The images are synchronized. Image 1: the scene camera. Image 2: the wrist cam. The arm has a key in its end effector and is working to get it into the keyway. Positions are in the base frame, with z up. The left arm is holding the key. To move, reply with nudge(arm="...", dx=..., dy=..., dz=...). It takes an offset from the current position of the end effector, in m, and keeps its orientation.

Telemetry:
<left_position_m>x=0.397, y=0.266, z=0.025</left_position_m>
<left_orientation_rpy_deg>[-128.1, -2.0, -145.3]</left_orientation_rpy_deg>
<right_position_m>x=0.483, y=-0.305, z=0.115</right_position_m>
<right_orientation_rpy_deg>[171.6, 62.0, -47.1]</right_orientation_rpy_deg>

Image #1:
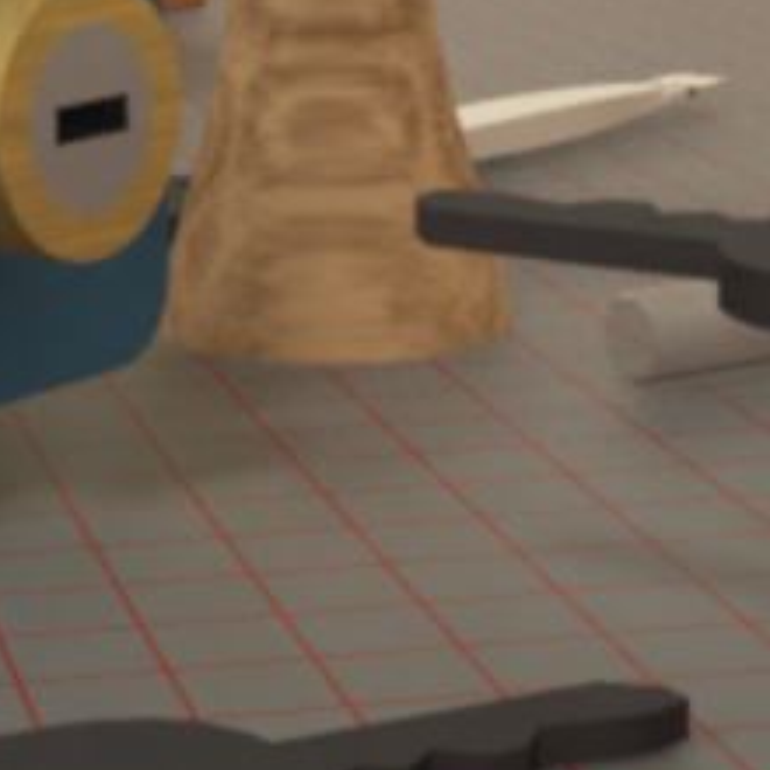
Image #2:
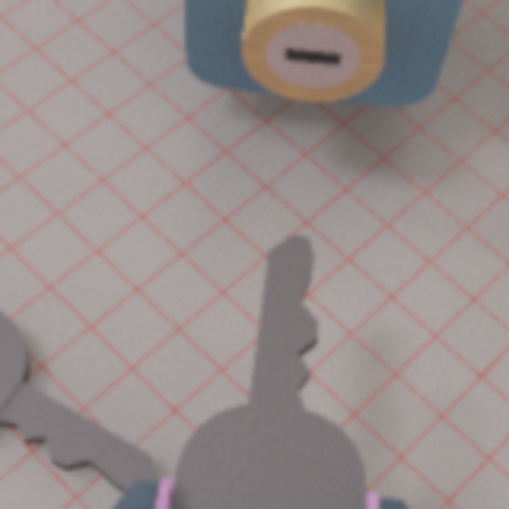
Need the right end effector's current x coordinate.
0.483

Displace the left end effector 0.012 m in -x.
nudge(arm="left", dx=-0.012, dy=0.000, dz=0.000)
